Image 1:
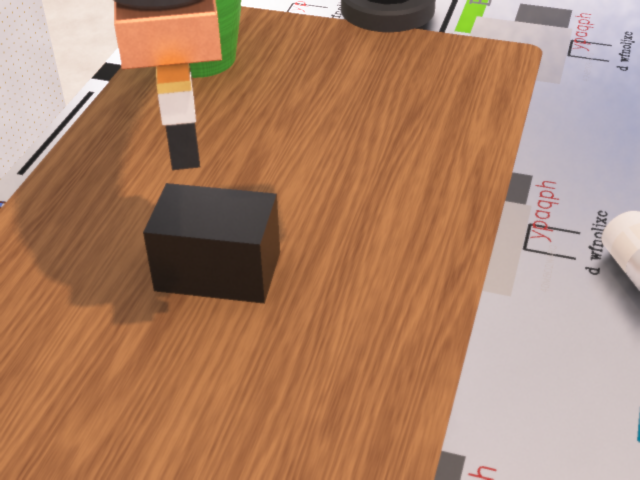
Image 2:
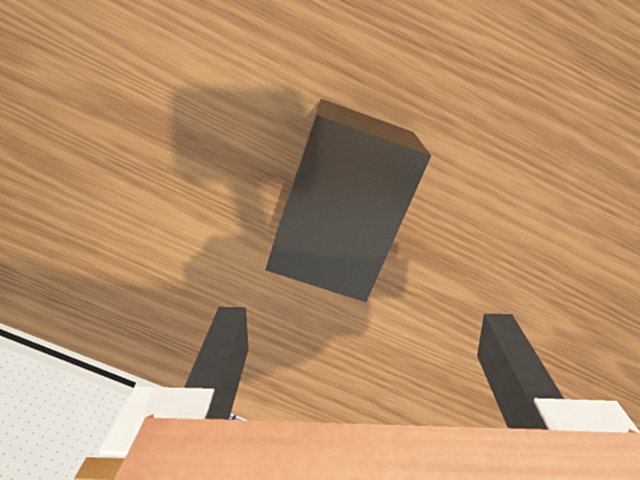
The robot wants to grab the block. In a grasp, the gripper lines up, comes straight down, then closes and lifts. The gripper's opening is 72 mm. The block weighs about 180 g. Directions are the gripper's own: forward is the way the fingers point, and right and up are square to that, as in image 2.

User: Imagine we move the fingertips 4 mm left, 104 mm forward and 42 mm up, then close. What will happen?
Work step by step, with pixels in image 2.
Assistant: Open fingertips: (273, 129) and (425, 132)
Their height above the table: 21 mm
Way in: clear.
The fingers overlap it by 31 mm from their tips.
Width at the pads: 52 mm
Once gripped, the pads press on it about 5° from head-on.
Weight: about 180 g
Center of mass: (342, 197), 33 mm horizontally from the middle of where it's gripped
The pads can hold that.
Answer: It's held firmly, and lifts cleanly.

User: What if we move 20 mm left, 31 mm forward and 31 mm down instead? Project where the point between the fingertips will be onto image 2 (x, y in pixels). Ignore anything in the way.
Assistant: (306, 351)

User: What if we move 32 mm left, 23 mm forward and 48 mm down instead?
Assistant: (273, 398)

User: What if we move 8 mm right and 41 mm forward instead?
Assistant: (378, 271)
